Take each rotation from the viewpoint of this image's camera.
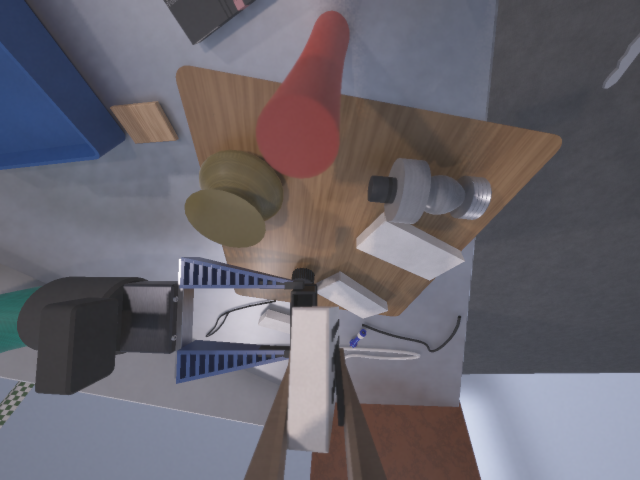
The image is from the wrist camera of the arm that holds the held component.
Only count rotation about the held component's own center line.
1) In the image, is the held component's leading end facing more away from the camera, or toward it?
Away
